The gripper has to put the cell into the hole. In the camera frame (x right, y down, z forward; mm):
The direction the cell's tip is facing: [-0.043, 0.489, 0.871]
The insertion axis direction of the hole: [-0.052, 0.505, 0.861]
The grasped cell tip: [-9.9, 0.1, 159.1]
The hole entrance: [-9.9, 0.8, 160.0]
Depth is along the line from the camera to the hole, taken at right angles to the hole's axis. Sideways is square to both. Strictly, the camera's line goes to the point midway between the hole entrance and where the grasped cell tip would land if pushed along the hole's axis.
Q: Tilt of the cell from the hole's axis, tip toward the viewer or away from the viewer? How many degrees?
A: 1.0° away

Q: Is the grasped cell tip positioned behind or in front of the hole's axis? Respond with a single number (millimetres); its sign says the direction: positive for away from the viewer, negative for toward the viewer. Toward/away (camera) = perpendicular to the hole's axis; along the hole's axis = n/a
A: 0.2

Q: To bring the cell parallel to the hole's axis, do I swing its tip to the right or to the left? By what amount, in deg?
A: 0.6° left
